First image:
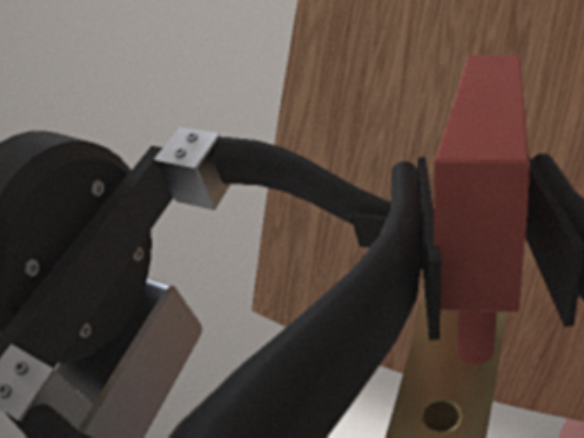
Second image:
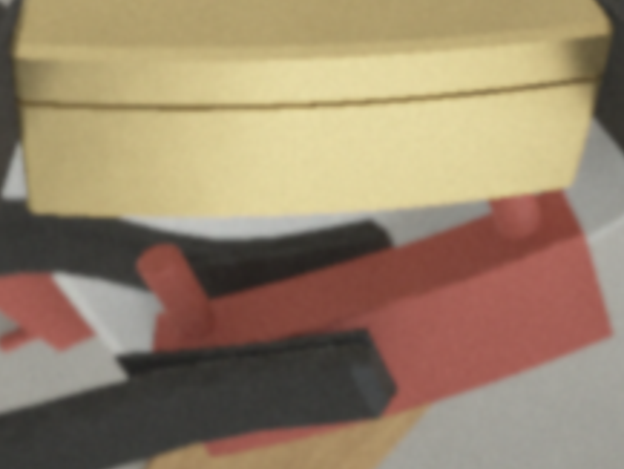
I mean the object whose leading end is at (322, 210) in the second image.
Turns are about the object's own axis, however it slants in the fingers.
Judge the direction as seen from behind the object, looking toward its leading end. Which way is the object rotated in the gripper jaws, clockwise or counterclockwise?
clockwise

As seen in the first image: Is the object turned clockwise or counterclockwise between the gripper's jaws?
clockwise

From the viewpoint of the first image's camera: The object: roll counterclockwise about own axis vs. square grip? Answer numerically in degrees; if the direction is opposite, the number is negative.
-11
